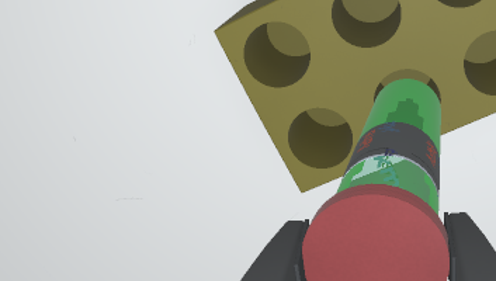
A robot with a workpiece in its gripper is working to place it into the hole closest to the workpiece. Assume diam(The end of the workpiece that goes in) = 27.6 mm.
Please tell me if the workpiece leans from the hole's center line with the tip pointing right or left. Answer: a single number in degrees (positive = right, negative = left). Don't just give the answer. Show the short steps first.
Tip at (407, 111)
50 mm back along its center line: (398, 150)
If it were straight, that would be at (411, 160)
The difference has a component of 11.6 px left
At about 2.99 px/mm, that's 11.6 / 2.99 = 3.9 mm
Its tail end leans asin(3.9 / 50) = 4° that way, so its tip points right
Final answer: 4
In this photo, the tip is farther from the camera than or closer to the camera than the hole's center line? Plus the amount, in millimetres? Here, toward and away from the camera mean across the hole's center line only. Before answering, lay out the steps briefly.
Tip at (407, 111), hole at (407, 101)
Gap along the axis ≈ 26.1 mm
Pushed straight in, it lands at (405, 91)
Its miss has a component of 9.7 px closer to the camera
Scale that way ≈ 2.12 px/mm
Offset = 9.7 / 2.12 = 4.6 mm
Final answer: Closer, 4.6 mm
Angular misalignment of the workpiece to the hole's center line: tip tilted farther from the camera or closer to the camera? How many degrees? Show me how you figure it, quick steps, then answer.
Tip at (407, 111)
50 mm back along its center line: (398, 150)
If it were straight, that would be at (411, 160)
The difference has a component of 10.4 px closer to the camera
At about 2.75 px/mm, that's 10.4 / 2.75 = 3.8 mm
Its tail end leans asin(3.8 / 50) = 4° that way, so its tip points farther from the camera
Final answer: Farther, 4°
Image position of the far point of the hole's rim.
(409, 132)
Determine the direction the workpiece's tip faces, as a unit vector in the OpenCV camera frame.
[0.05, -0.31, 0.95]
